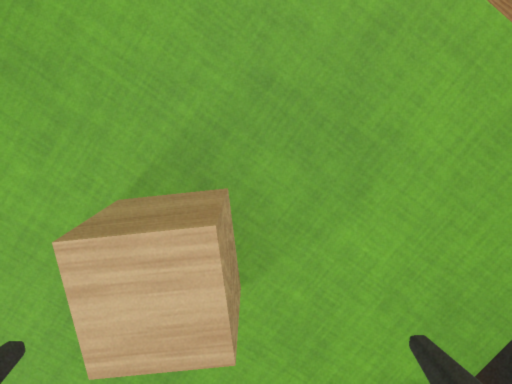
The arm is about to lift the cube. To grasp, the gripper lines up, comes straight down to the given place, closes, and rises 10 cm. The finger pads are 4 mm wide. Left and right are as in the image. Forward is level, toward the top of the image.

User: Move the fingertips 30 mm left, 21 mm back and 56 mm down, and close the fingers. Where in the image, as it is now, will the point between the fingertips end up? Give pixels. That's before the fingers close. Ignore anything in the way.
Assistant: (163, 298)

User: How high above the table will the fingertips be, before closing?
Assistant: 53 mm

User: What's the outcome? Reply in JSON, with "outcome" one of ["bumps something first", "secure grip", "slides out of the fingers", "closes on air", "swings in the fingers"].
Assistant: {"outcome": "secure grip"}

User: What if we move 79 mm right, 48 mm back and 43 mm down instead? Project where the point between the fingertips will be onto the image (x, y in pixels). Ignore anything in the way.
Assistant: (414, 371)

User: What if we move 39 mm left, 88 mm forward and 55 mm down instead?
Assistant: (119, 32)

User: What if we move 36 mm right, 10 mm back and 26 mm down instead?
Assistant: (329, 318)

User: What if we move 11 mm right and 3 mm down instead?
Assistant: (258, 335)
